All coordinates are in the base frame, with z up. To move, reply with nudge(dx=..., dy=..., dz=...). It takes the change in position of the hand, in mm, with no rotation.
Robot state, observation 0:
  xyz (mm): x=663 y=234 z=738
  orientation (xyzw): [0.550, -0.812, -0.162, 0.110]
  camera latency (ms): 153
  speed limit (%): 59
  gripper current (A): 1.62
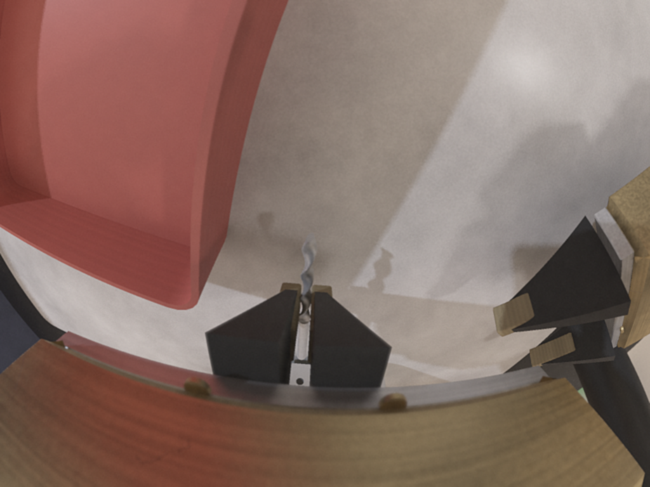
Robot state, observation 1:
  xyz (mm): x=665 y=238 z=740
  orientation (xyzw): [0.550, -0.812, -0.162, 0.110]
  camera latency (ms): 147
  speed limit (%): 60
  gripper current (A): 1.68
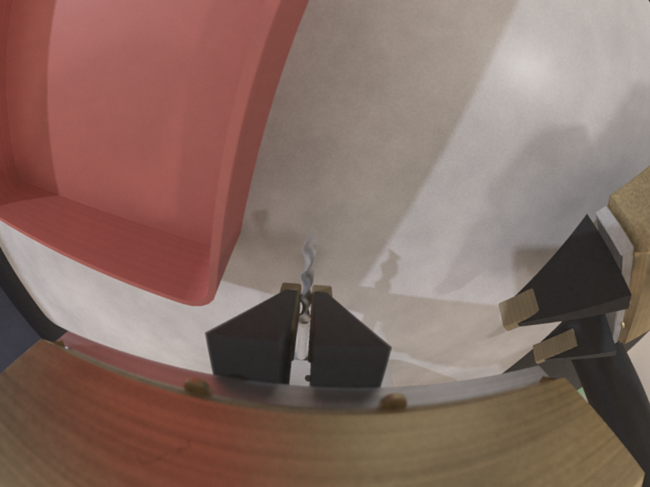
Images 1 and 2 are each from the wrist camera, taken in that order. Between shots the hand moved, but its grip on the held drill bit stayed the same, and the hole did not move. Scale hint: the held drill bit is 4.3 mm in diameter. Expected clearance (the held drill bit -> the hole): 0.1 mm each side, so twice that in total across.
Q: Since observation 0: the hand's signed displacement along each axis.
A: x=2 y=4 z=2

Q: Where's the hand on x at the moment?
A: 665

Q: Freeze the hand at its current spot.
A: nudge(dx=0, dy=0, dz=0)
